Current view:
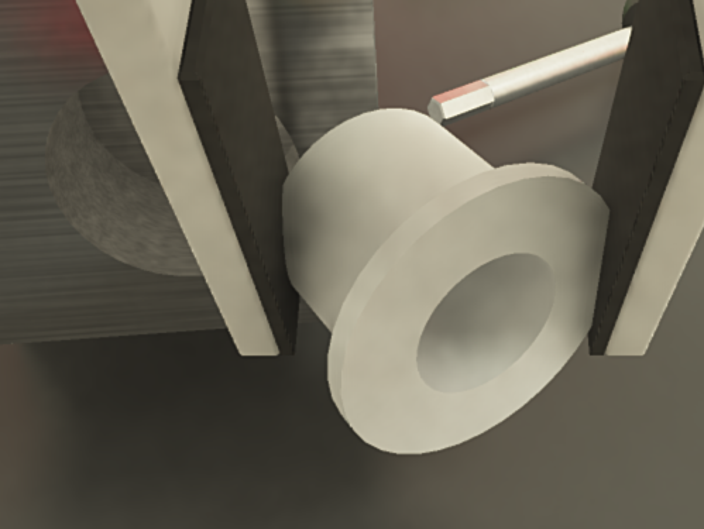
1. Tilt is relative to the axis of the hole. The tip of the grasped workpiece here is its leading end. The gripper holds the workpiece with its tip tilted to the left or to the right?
The tip is tilted to the left.

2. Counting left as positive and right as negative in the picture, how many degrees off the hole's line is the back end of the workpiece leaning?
-28°

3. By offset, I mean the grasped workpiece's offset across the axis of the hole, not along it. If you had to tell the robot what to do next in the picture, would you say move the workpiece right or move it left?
I'd say move it left.
